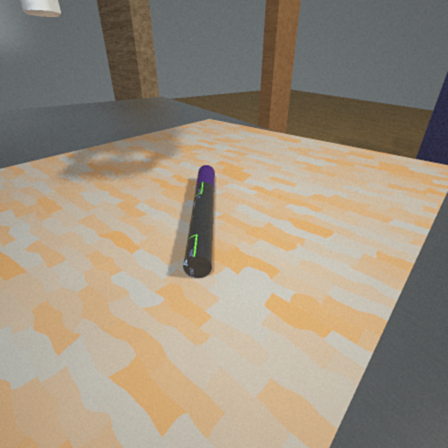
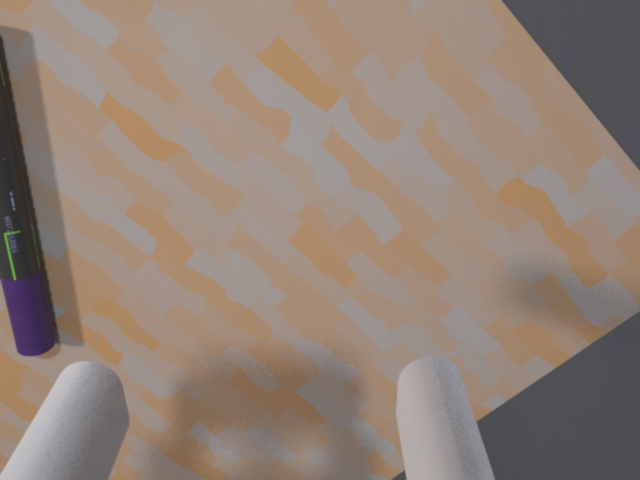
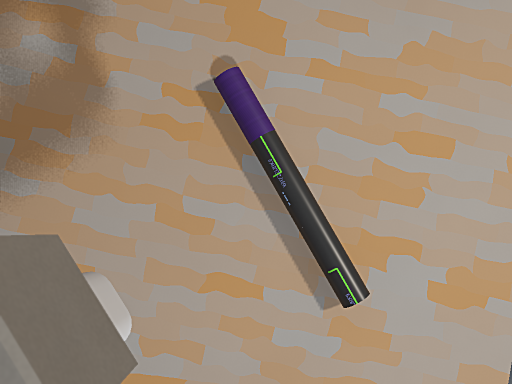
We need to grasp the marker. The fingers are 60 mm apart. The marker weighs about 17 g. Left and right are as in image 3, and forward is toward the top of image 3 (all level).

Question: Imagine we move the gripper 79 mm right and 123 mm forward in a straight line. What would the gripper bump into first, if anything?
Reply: Nothing
